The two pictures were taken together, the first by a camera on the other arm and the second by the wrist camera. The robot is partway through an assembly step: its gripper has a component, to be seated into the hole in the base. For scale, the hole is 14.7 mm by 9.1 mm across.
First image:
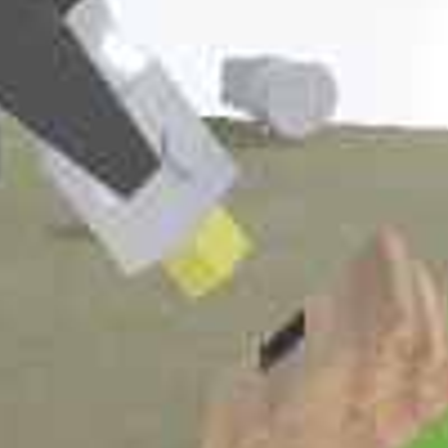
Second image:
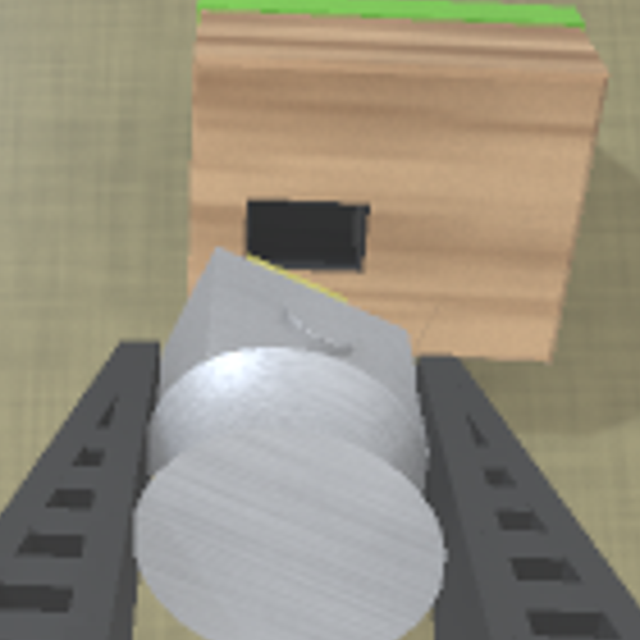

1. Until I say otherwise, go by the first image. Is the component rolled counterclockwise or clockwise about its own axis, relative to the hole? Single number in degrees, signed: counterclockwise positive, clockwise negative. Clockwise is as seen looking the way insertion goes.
-23

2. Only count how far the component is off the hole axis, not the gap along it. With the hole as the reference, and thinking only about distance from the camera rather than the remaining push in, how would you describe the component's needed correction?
Closer to the camera

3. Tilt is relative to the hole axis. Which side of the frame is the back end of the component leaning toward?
Right

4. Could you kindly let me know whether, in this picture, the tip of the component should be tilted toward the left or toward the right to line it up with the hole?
The tip should be tilted toward the right.

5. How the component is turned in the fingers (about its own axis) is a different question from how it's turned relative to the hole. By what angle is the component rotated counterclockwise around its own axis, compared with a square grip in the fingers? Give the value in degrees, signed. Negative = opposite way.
-23
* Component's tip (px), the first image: x=221, y=272
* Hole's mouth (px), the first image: x=281, y=342
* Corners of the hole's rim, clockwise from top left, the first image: x=263, y=346, x=301, y=313, x=301, y=338, x=261, y=372
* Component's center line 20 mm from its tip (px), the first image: x=152, y=180
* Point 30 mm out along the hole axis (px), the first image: x=166, y=217
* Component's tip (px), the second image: x=282, y=299
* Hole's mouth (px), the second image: x=305, y=236
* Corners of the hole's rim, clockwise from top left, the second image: x=252, y=203, x=364, y=208, x=357, y=268, x=248, y=263
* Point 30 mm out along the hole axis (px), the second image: x=311, y=365
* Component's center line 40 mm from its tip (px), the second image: x=287, y=489
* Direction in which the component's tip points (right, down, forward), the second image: [0.03, -0.42, 0.91]
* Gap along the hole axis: 1.60 cm
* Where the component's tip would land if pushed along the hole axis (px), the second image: x=282, y=236
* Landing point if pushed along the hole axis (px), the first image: x=281, y=337

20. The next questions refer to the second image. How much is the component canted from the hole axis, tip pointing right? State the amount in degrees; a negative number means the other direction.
0
